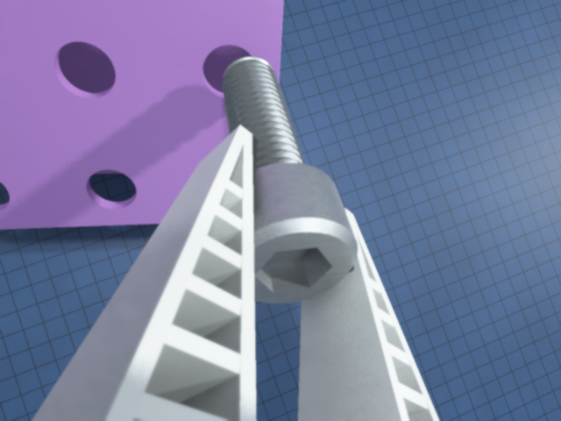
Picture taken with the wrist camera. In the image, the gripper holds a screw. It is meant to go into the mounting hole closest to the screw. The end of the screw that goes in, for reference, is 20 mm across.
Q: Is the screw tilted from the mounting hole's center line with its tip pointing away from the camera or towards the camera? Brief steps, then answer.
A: If it were straight, the screw would be seen about 21° from end-on
It's seen about 30° from end-on
Its rear end leans 30 - 21 = 9° away from the camera, so its tip points towards the camera
So: towards
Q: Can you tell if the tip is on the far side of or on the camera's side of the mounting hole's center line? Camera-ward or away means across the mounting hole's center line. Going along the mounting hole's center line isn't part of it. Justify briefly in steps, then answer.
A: Tip at (249, 81), mounting hole at (230, 73)
Gap along the axis ≈ 7.5 mm
Pushed straight in, it lands at (247, 73)
Its miss has a component of 3.2 px away from the camera
Scale that way ≈ 2.67 px/mm
Offset = 3.2 / 2.67 = 1.2 mm
So: far side
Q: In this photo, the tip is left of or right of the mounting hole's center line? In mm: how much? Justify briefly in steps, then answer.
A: Tip at (249, 81), mounting hole at (230, 73)
Gap along the axis ≈ 7.5 mm
Pushed straight in, it lands at (247, 73)
Its miss has a component of 17.3 px right
Scale that way ≈ 2.69 px/mm
Offset = 17.3 / 2.69 = 6.4 mm
So: 6.4 mm right
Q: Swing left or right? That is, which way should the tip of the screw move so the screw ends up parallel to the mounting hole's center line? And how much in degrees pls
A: 2° right
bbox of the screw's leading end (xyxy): [223, 57, 273, 103]
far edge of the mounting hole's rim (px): (234, 98)
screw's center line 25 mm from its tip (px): (258, 121)
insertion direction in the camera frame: [-0.13, -0.60, 0.79]
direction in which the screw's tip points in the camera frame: [-0.17, -0.72, 0.67]
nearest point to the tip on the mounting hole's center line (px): (230, 80)
